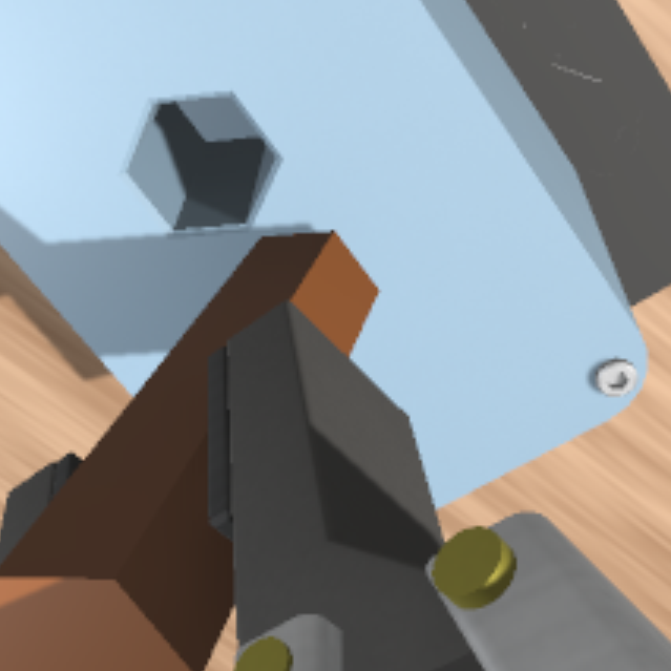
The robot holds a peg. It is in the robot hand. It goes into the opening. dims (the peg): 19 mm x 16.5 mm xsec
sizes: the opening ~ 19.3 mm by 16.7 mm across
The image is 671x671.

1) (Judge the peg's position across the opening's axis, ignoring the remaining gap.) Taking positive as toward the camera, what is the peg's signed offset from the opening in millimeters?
-12.1 mm

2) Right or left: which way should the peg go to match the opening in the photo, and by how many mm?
Left, 16.8 mm

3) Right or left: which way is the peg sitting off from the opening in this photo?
right

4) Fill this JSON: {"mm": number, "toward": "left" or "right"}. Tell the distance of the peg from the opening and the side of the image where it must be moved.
{"mm": 16.8, "toward": "left"}

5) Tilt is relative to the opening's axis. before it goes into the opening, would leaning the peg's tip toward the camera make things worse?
no

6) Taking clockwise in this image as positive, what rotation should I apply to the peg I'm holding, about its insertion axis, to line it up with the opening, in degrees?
+2.6°

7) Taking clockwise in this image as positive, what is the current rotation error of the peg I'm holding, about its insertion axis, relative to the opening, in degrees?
-2.6°

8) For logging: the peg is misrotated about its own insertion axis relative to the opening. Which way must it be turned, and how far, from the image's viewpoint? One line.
clockwise 2.6 degrees

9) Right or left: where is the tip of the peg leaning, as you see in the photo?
right

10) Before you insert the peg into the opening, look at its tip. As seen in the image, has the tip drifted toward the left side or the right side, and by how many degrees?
The right side, 9.8 degrees
